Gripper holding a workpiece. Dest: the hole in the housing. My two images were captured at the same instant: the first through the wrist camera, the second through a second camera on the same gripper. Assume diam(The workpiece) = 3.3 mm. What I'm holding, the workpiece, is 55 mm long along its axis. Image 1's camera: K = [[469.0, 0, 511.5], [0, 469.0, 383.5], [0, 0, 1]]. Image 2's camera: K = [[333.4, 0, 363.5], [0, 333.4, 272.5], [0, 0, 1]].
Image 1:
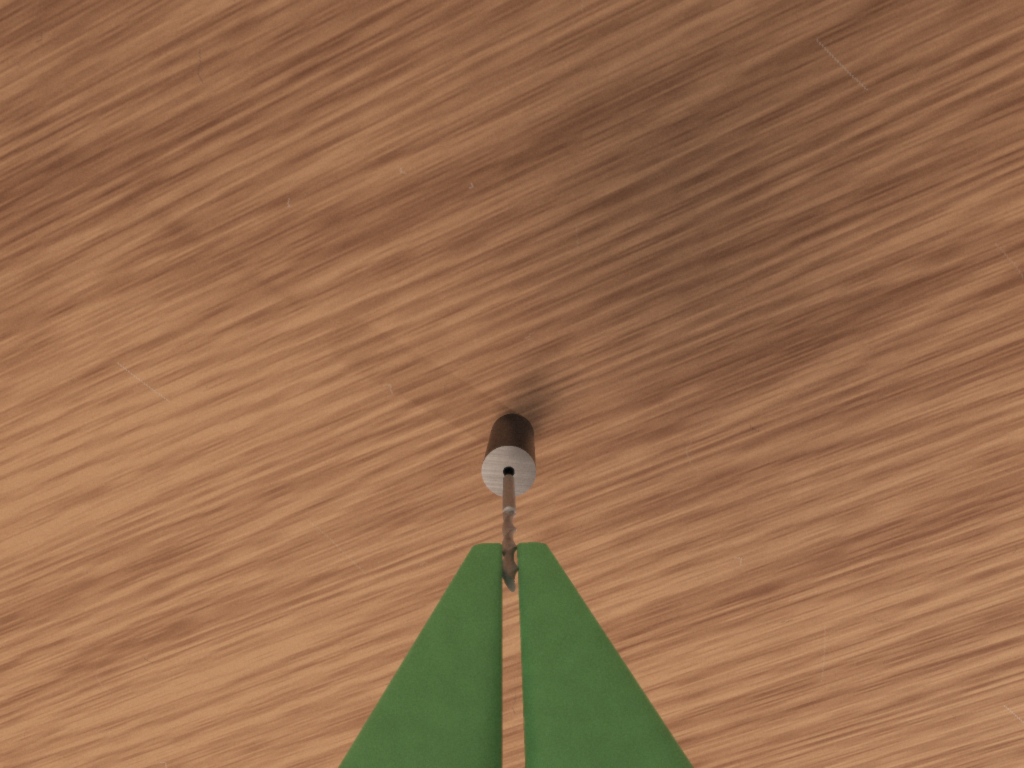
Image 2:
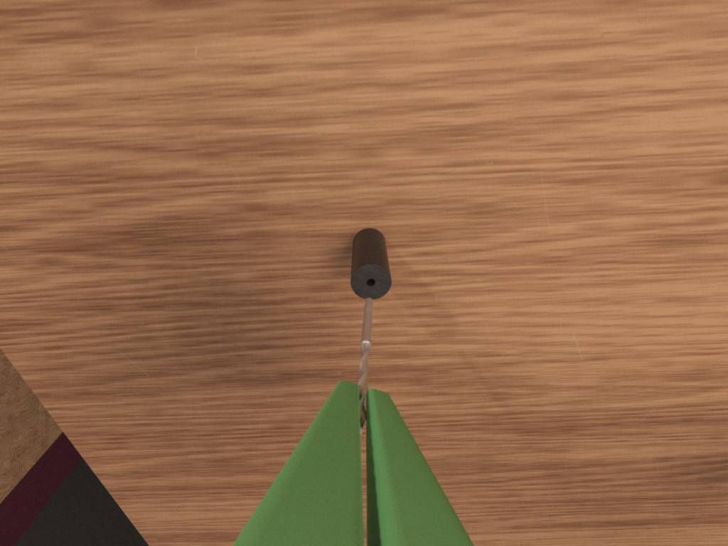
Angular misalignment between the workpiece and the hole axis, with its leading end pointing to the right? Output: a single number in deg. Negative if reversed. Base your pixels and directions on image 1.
-2
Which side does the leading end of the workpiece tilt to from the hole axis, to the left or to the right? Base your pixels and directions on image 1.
Left
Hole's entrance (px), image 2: [371, 282]
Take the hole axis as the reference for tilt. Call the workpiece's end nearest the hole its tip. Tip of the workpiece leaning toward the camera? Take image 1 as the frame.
No
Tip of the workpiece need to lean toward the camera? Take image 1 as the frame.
Yes
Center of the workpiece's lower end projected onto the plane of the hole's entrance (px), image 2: [368, 286]
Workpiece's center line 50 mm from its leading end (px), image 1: [510, 568]
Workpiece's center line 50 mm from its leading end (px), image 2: [360, 413]
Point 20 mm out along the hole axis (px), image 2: [372, 310]
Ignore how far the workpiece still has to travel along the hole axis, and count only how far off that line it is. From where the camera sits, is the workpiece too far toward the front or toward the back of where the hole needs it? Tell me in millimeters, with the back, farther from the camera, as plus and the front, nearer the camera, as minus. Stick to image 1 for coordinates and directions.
-2.0 mm
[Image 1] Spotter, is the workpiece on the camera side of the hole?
Yes
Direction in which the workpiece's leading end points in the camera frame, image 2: [0.06, -0.52, 0.85]
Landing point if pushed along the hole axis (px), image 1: [509, 465]
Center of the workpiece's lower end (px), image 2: [369, 300]
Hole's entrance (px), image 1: [508, 471]
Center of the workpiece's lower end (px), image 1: [508, 479]
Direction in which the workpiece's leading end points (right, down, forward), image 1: [-0.01, -0.13, 0.99]
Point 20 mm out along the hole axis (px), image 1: [506, 499]
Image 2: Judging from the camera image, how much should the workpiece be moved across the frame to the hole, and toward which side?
1.1 mm toward the right
